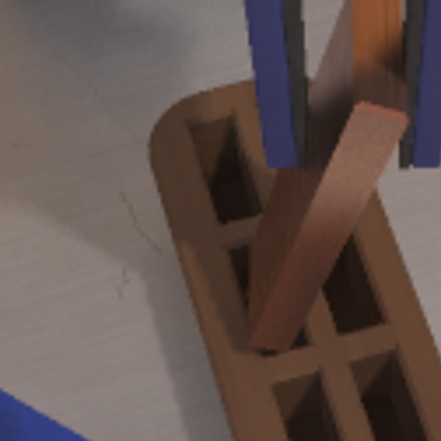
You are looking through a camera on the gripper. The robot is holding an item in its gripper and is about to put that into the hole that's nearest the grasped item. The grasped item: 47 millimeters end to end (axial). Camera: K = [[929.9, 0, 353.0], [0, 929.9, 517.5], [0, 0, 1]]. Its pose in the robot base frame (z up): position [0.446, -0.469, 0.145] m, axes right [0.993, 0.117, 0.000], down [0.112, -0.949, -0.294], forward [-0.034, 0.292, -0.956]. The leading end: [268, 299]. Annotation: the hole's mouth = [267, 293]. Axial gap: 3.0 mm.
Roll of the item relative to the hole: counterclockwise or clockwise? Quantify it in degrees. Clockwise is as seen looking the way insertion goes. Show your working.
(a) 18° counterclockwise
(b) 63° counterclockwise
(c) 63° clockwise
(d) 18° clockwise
Across its leading end, its midline runs from [251, 295] to [284, 302]
Matched to the hole, that would run from [252, 300] to [283, 297]
So it's rolled about 18° clockwise
=> d
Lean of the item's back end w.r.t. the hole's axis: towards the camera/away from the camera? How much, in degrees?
away, 2°
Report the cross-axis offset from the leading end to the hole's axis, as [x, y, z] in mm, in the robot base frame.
[-0.8, 2.6, 0.0]
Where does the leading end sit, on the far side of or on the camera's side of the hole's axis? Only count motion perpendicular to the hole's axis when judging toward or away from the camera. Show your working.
Leading end at [268, 299], hole at [267, 293]
Gap along the axis ≈ 3.0 mm
Pushed straight in, it lands at [269, 309]
Its miss has a component of 15.9 px towards the camera
Scale that way ≈ 5.82 px/mm
Offset = 15.9 / 5.82 = 2.7 mm
=> camera's side
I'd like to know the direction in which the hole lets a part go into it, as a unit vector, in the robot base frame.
[0.00, 0.00, -1.00]
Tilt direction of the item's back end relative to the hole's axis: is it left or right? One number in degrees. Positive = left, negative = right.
-20
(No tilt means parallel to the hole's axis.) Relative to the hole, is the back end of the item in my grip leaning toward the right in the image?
Yes
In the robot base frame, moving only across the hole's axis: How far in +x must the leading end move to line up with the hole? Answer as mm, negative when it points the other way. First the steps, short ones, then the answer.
Move right ≈ 0.0 mm, along [0.96, 0.29, 0.00]
Move away from the camera ≈ 2.7 mm, along [-0.29, 0.96, 0.00]
x: 0.0 × 0.96 + 2.7 × -0.29 = -0.8 mm
=> -0.8
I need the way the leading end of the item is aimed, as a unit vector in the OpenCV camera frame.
[-0.34, 0.37, 0.87]
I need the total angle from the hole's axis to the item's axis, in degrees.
20°
